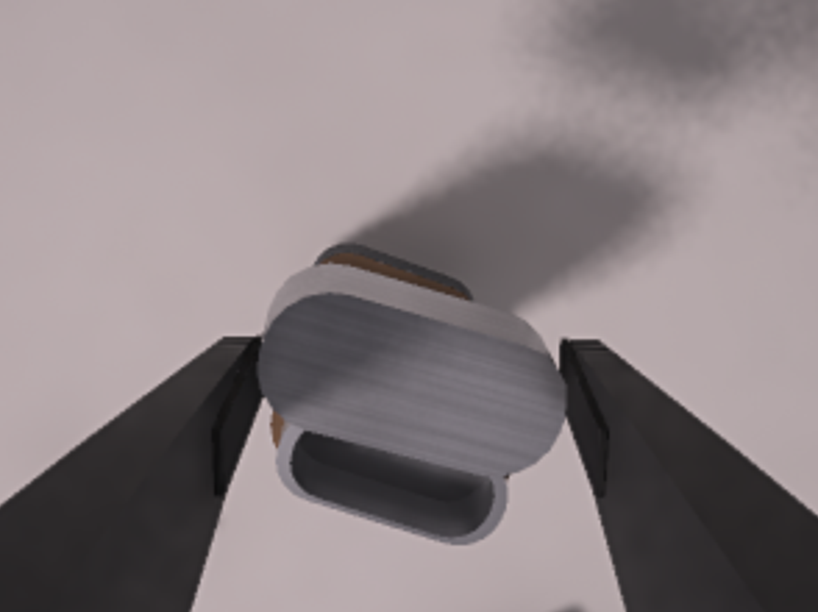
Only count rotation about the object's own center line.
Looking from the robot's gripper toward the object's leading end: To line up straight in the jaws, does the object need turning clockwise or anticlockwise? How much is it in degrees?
anticlockwise, 17°
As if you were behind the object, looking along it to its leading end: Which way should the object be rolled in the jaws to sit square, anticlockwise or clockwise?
anticlockwise
